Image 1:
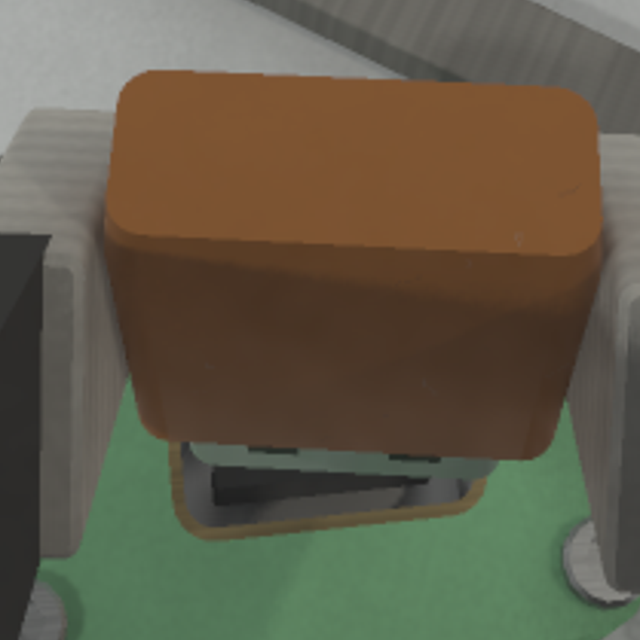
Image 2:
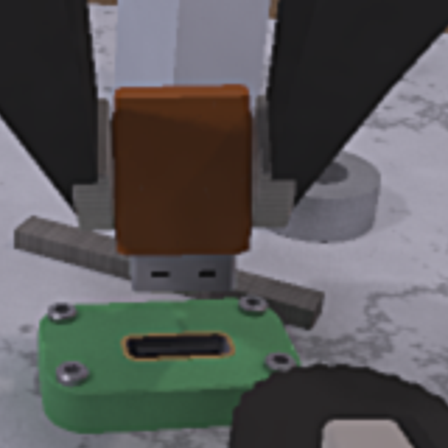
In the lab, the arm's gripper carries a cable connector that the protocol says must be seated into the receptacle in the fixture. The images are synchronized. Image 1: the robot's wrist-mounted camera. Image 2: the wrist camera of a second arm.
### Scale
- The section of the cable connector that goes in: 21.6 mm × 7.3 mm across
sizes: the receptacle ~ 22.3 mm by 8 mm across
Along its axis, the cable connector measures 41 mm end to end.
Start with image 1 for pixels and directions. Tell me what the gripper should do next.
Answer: Tilt the cable connector's upper end 4° to the right and 7° toward the bottom of the picture, pivoting on its bottom. Turn it 10° anticlockwise, as seen from its upper end. Then slide it straight in.
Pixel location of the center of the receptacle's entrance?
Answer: (327, 460)
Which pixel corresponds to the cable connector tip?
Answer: (344, 420)
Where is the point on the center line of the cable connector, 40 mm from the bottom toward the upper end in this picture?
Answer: (353, 168)
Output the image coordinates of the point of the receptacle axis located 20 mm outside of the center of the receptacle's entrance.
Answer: (350, 403)
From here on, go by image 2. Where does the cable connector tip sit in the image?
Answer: (183, 285)
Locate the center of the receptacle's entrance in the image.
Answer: (178, 346)
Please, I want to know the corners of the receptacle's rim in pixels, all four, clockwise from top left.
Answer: (124, 337), (224, 333), (233, 354), (129, 359)
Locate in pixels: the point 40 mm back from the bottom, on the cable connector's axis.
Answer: (181, 96)
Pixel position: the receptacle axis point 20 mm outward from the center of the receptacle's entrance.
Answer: (184, 264)
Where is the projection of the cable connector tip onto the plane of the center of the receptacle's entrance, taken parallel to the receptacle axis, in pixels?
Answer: (178, 346)
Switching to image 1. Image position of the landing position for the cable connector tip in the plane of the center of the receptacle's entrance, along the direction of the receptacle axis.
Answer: (327, 462)
